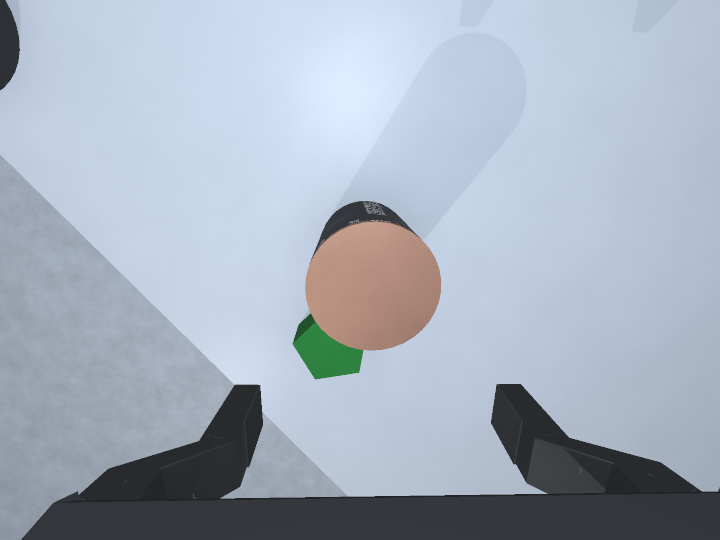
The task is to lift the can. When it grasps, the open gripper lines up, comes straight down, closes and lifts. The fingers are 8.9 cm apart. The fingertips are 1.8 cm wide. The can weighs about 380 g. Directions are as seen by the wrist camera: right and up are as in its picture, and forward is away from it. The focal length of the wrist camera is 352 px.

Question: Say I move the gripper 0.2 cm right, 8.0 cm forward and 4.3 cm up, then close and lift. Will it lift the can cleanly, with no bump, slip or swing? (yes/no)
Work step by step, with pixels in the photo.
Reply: Open fingertips: [302, 283] and [448, 284]
Their height above the table: 8.7 cm
Way in: clear.
The fingers overlap it by 2.3 cm from their tips.
Width at the pads: 7.3 cm
Once gripped, the pads press on it head-on.
Weight: about 380 g
Center of mass: [368, 262], 0.5 cm horizontally from the middle of where it's gripped
The pads can hold that.
Answer: yes
